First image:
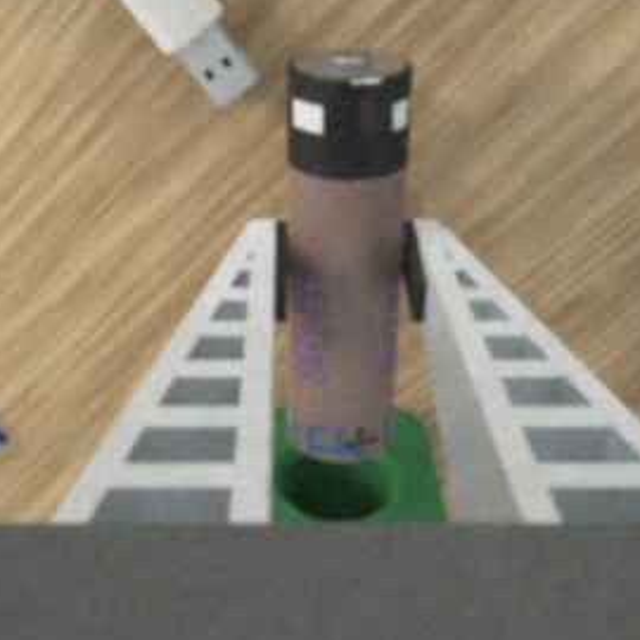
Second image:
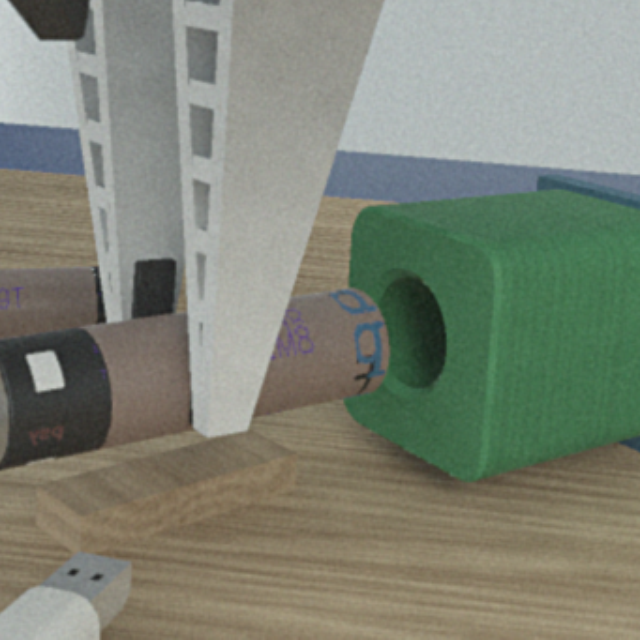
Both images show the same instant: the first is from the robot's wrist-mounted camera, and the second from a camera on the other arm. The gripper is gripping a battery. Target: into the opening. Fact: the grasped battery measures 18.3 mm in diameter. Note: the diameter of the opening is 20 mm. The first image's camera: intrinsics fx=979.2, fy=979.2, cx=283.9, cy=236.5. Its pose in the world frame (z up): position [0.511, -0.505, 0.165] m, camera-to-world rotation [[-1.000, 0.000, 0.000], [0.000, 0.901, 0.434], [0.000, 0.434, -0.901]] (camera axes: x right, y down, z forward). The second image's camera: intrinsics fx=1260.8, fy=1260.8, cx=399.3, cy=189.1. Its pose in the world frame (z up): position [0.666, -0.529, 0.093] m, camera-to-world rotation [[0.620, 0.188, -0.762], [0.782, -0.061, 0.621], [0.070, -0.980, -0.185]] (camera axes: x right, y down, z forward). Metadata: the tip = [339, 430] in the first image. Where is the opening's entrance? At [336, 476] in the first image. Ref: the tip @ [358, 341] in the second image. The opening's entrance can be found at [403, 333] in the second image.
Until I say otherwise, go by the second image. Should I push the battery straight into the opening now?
Yes. It's lined up and straight, so guide it straight in.
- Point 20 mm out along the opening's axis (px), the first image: [339, 381]
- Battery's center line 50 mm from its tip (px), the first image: [347, 159]
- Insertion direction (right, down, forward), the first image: [0.00, 0.90, 0.43]
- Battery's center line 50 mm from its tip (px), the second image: [85, 388]
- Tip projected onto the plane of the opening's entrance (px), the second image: [403, 333]
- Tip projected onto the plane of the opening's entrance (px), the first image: [338, 476]
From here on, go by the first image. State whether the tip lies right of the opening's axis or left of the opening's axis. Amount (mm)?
0 mm
